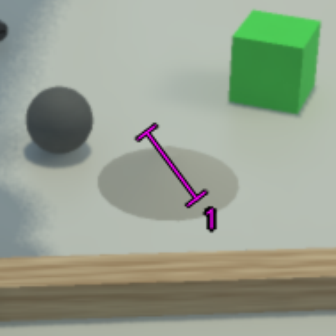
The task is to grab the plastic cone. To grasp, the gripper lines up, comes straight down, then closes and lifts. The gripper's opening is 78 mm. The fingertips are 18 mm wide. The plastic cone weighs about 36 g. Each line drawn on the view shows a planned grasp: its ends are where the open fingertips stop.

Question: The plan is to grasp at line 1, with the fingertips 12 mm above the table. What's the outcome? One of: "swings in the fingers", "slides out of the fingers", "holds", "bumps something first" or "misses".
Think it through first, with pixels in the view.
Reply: Open fingertips: [146, 132] and [196, 198]
Way in: clear.
The fingers overlap it by 9 mm from their tips.
They meet a corner or a slope.
That's too steep for friction to hold.
Answer: slides out of the fingers
